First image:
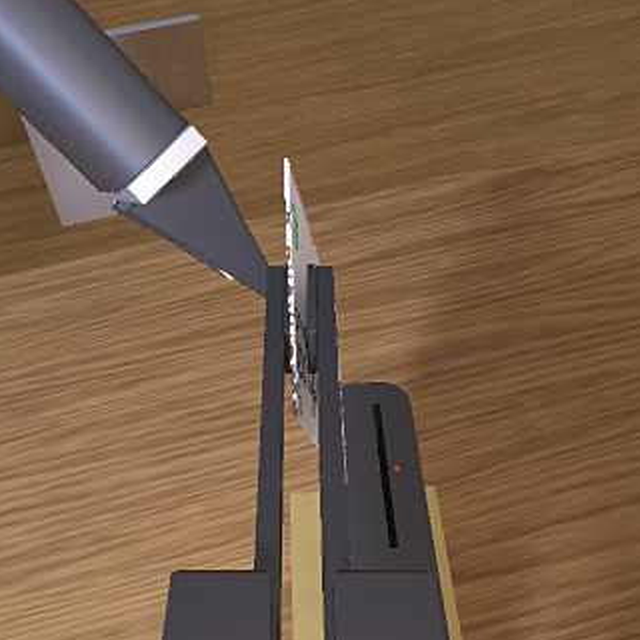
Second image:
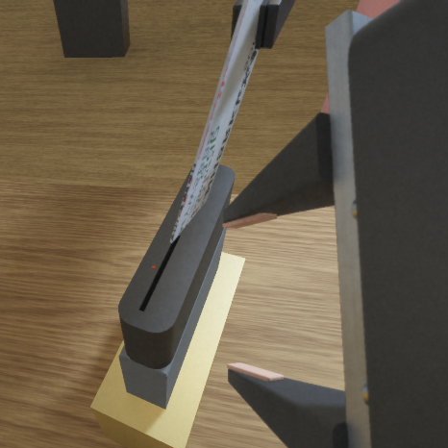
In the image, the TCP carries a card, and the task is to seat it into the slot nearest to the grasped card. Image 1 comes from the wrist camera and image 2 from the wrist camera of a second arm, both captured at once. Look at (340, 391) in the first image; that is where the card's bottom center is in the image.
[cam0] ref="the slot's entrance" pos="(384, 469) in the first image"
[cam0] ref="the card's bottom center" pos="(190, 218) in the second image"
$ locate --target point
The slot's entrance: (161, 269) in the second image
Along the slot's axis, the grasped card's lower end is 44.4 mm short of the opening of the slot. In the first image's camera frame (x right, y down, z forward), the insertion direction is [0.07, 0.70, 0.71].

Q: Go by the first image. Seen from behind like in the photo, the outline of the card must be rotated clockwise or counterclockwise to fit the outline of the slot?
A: counterclockwise

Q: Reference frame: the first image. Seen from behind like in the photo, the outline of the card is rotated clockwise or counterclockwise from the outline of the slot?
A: clockwise

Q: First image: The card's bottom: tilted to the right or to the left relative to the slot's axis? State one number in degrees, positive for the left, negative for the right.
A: -5

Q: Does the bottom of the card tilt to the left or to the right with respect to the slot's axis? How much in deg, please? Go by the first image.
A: 5° right

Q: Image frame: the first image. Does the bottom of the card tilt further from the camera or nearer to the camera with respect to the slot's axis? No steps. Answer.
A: further

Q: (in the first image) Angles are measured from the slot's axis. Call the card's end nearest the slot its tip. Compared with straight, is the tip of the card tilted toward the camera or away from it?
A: The tip is tilted 23° away from the camera.
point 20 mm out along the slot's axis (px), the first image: (385, 436)
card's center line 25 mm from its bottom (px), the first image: (329, 367)
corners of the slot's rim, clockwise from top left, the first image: (372, 403), (379, 402), (397, 547), (389, 547)
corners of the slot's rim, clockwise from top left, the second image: (176, 234), (180, 235), (143, 311), (139, 309)
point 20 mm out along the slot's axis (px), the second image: (161, 246)
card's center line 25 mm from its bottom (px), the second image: (208, 163)
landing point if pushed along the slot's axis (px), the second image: (185, 277)
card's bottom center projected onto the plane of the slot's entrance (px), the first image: (343, 470)
